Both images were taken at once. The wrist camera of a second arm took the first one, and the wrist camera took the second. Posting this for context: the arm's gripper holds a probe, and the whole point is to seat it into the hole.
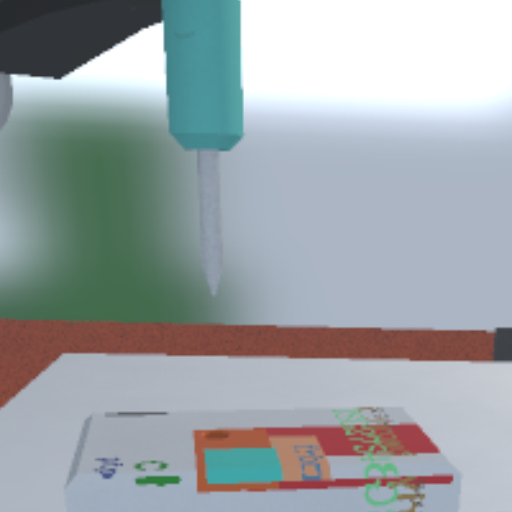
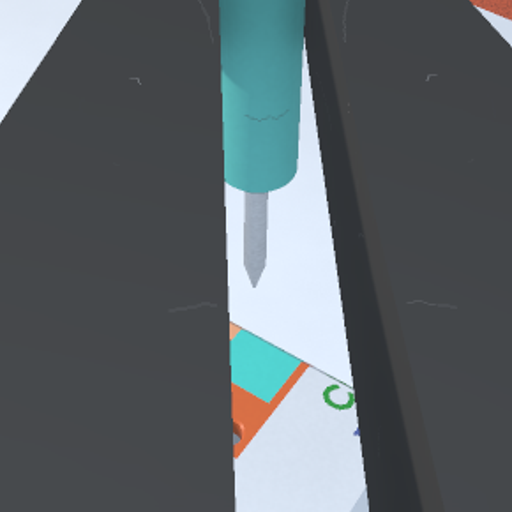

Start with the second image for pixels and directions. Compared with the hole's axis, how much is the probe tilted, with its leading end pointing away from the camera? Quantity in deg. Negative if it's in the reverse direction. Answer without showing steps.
1.5
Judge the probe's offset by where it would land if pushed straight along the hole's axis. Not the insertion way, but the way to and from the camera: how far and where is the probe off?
5.6 mm too far from the camera
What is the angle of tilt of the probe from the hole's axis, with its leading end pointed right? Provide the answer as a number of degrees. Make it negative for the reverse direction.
0.6
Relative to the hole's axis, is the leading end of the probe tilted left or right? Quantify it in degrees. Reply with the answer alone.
right, 0.6 degrees
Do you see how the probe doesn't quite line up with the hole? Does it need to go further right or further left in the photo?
It needs to go further left.
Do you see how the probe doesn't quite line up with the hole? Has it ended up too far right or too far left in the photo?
It's ended up too far right.
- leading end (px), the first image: (213, 295)
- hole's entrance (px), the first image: (215, 434)
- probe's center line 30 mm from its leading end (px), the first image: (204, 73)
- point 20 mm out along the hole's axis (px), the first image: (210, 314)
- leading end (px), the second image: (254, 286)
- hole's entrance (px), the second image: (227, 431)
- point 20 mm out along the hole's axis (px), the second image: (229, 336)
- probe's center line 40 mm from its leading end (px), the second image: (259, 51)
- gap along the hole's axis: 23.9 mm
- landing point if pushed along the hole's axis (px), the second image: (250, 400)
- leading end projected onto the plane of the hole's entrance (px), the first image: (219, 446)
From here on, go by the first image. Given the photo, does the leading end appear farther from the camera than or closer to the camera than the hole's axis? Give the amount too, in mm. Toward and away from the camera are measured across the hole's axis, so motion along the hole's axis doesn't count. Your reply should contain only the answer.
closer, 6.5 mm
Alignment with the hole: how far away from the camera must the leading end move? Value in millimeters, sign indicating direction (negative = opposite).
6.5
